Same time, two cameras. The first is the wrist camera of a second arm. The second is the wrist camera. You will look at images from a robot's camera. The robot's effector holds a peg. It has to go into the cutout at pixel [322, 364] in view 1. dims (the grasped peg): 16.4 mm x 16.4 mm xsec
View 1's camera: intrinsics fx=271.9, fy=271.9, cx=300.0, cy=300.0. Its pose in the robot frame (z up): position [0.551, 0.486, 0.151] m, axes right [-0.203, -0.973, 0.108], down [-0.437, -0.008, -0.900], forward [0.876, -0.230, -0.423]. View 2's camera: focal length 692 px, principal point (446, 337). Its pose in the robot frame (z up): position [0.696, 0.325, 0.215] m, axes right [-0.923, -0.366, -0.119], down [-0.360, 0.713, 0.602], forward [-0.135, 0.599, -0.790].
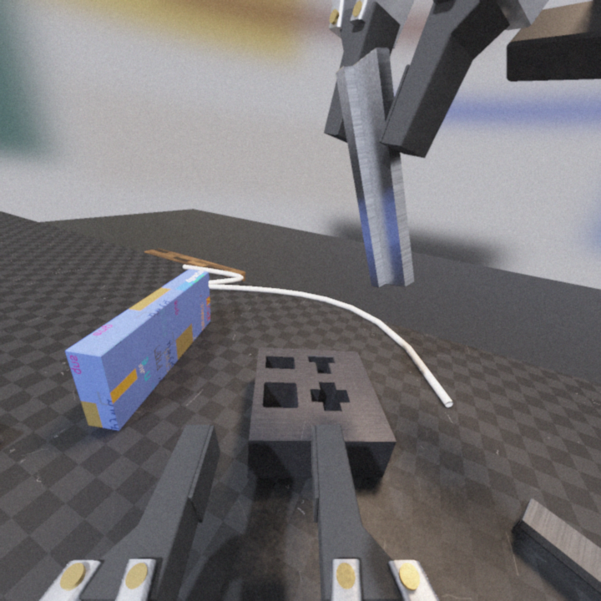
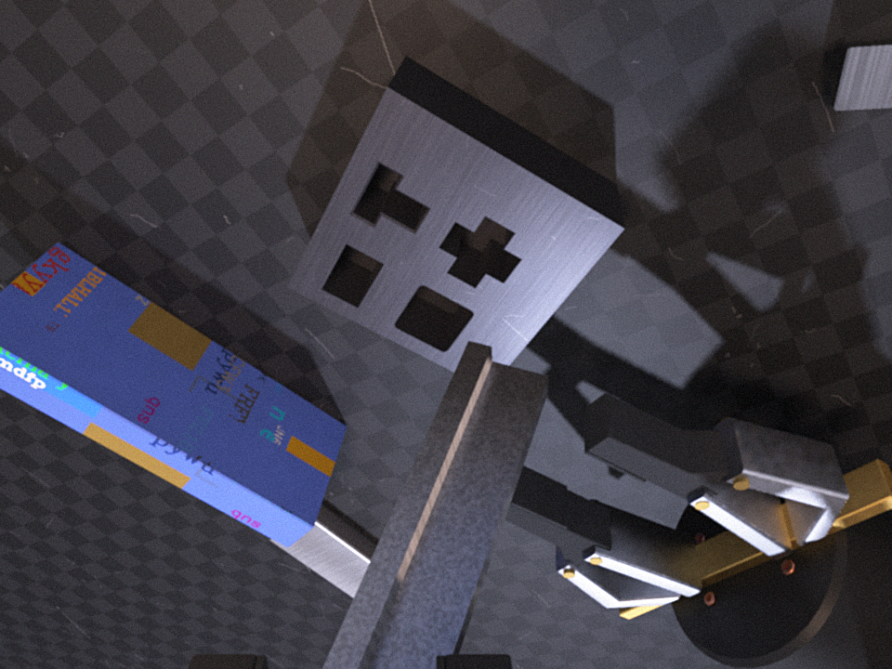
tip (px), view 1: (395, 282)
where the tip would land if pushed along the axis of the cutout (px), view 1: (363, 398)
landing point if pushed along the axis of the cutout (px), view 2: (521, 202)
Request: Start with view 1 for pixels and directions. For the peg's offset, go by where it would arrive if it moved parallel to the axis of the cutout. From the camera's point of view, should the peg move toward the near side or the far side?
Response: Toward the far side.
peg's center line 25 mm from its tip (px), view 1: (388, 233)
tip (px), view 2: (509, 373)
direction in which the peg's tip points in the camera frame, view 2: [0.35, -0.75, 0.56]
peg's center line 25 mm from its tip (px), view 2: (467, 481)
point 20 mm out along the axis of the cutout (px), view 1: (326, 340)
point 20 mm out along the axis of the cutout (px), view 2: (380, 238)
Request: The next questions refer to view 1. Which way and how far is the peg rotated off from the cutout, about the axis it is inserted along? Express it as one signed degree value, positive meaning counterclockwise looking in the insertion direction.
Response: +30°
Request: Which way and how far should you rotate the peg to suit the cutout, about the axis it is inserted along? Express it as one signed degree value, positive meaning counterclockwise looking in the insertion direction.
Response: -30°
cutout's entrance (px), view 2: (393, 205)
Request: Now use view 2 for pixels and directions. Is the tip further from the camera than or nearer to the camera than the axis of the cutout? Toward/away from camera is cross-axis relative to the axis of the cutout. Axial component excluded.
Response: nearer
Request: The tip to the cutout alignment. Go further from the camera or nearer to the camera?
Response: further
